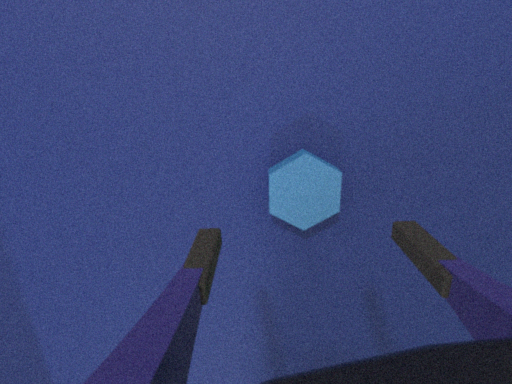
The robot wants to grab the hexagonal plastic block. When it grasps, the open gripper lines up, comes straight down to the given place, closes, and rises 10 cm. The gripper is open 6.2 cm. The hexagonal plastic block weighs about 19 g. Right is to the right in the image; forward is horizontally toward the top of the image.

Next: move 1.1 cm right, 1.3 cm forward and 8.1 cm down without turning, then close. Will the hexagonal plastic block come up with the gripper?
No.

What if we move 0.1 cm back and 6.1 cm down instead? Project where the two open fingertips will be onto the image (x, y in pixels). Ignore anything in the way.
[235, 185] and [346, 180]

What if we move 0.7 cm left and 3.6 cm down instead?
[216, 200] and [345, 195]

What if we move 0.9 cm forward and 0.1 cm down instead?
[221, 213] and [394, 206]

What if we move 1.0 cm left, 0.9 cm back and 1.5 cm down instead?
[203, 236] and [348, 231]
